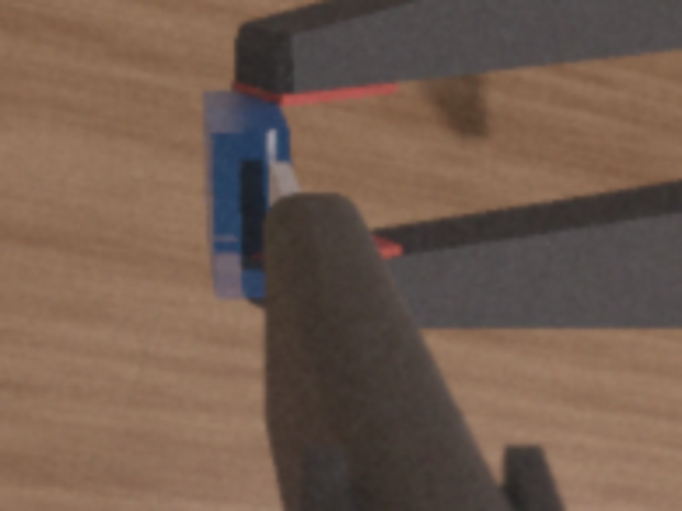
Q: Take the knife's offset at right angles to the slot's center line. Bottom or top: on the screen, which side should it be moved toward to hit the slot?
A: bottom
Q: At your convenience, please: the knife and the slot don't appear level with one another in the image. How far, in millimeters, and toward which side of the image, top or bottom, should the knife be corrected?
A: Toward the bottom, 4 mm
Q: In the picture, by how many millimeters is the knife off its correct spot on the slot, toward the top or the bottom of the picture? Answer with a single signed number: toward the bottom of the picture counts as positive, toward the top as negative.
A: -4 mm
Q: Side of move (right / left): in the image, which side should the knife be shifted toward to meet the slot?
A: Left
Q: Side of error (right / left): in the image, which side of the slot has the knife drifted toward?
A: Right
